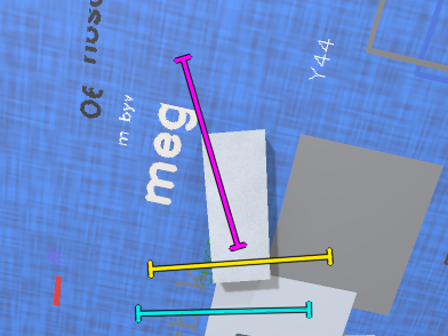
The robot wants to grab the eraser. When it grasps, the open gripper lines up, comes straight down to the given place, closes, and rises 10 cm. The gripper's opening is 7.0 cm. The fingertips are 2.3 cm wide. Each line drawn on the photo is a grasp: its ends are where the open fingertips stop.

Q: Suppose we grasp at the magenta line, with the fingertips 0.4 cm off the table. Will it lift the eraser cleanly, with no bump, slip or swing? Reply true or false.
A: false
